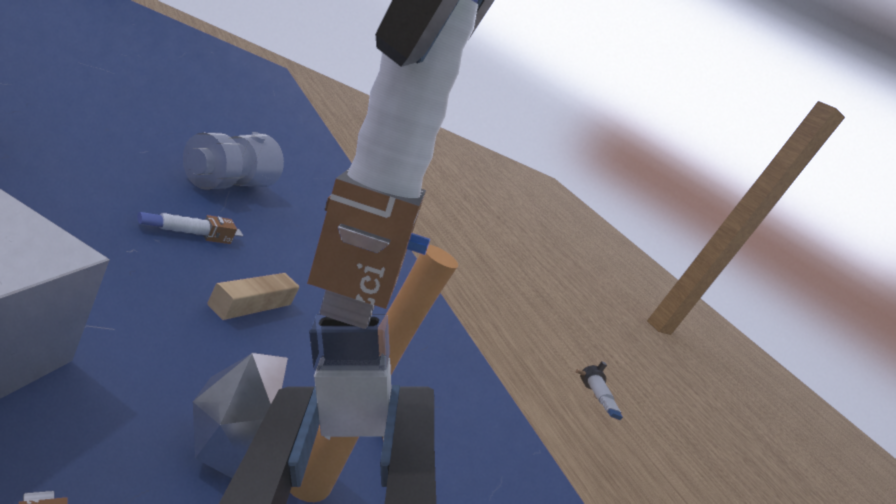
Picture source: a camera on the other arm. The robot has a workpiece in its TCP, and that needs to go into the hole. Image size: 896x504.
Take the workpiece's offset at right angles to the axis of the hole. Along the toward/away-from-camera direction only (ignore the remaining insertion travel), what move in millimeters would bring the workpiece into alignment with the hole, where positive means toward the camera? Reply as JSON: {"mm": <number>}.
{"mm": -2}
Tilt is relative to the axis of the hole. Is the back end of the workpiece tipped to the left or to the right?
right
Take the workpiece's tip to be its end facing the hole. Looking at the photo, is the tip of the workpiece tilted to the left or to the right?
To the left.
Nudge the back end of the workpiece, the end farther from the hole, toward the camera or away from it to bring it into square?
Toward the camera
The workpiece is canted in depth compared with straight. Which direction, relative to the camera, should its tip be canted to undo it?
Away from the camera
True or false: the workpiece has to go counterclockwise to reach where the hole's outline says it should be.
True.
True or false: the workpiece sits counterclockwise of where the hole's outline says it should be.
False.
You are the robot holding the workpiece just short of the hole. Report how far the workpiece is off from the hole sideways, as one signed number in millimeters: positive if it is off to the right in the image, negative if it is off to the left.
-1 mm
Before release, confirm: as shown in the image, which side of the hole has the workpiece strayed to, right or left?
Left
